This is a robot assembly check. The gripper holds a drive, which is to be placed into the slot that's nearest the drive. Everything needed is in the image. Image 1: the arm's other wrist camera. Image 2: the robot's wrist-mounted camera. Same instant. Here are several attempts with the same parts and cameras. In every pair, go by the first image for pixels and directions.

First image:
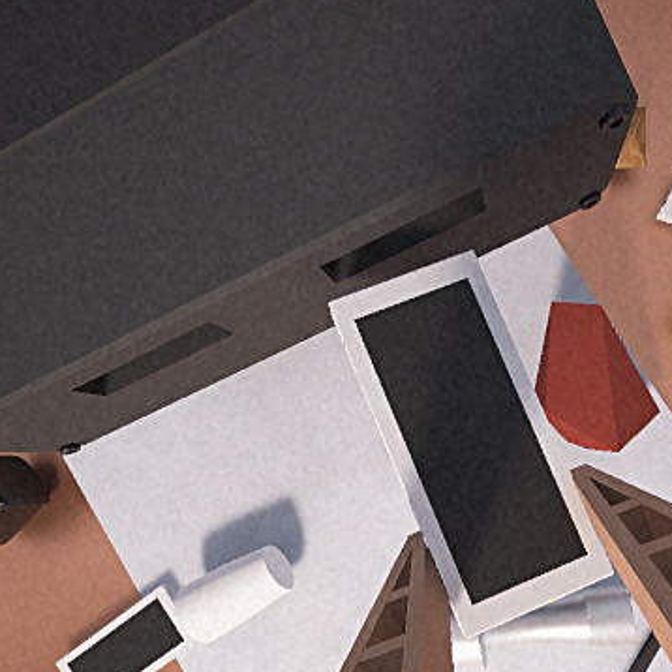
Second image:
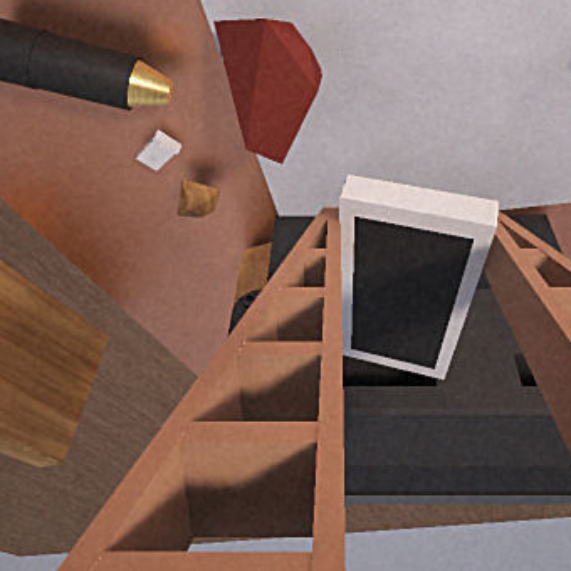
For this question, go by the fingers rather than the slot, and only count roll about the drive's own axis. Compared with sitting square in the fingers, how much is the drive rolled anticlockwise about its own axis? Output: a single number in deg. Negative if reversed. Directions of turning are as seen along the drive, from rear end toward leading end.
-14.6
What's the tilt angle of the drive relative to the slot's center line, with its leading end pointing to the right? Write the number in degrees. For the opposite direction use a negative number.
-0.3
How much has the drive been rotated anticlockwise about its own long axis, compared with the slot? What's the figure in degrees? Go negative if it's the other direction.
-14.6
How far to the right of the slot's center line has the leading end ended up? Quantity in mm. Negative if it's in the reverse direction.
-4

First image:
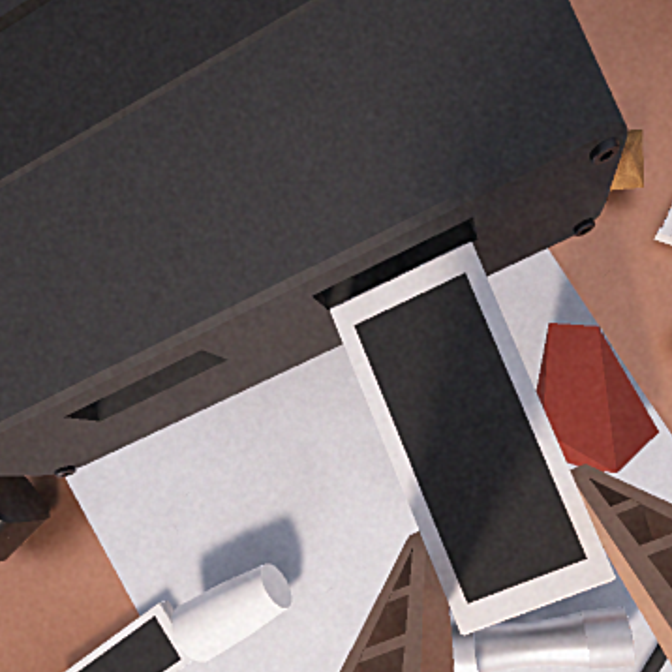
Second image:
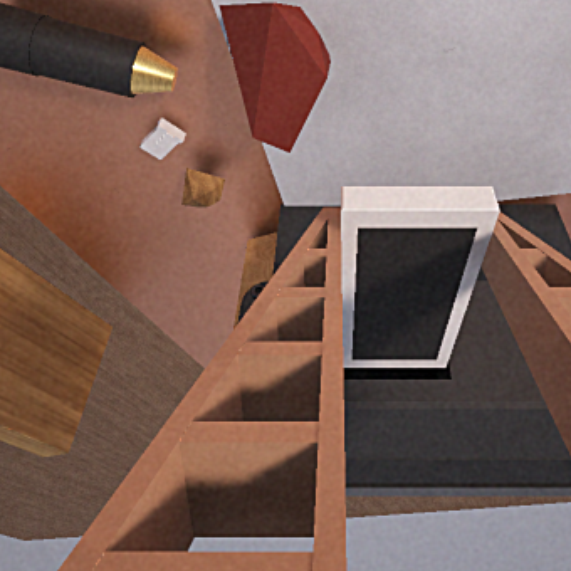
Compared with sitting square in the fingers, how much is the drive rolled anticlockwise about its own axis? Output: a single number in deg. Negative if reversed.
0.0
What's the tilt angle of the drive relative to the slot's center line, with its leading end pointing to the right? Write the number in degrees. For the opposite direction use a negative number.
0.0
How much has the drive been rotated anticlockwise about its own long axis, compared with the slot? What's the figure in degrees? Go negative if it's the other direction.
0.0
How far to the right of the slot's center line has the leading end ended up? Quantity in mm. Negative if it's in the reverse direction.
0
